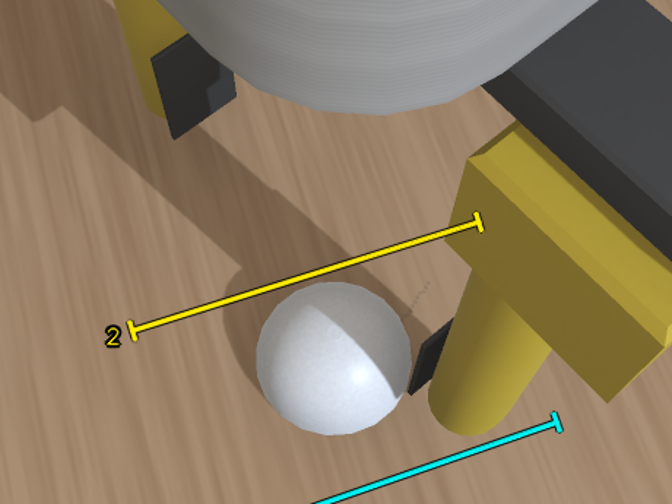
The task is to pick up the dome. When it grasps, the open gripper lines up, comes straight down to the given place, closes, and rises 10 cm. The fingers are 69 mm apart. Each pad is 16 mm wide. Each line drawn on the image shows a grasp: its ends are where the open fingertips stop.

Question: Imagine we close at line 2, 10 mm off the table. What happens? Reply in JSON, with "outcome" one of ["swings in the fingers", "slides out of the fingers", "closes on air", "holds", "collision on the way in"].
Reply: {"outcome": "slides out of the fingers"}
